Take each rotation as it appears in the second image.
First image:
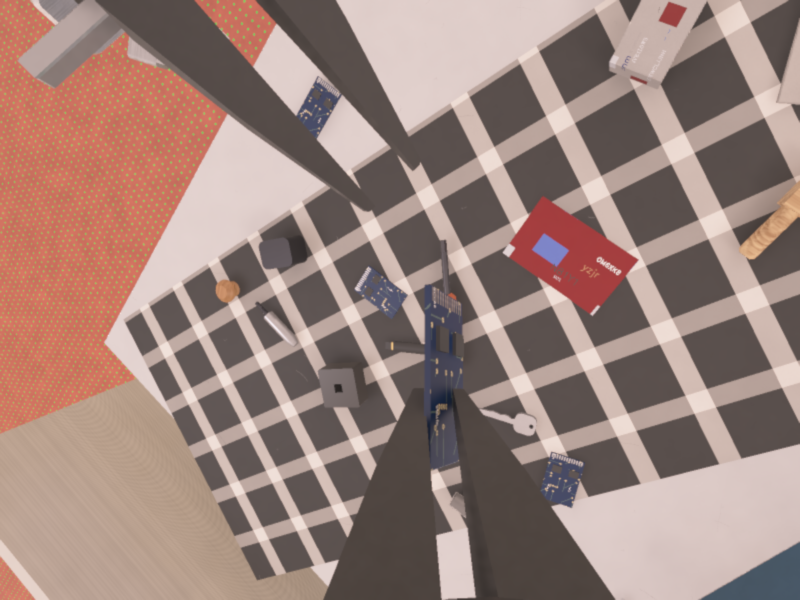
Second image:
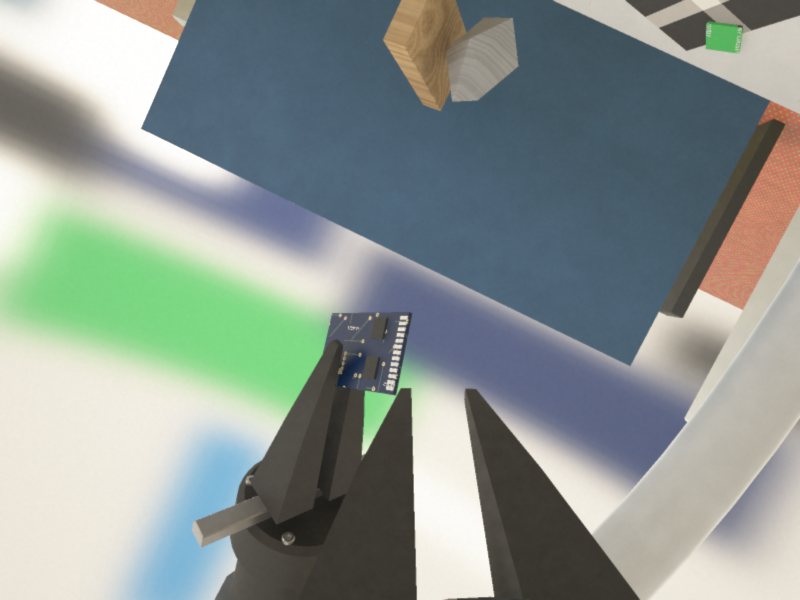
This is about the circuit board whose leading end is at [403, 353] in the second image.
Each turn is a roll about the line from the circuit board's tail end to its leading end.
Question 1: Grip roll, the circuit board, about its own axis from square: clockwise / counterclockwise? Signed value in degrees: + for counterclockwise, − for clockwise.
-22.7

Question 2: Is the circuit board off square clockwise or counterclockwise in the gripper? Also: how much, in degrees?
Clockwise, 22.7°
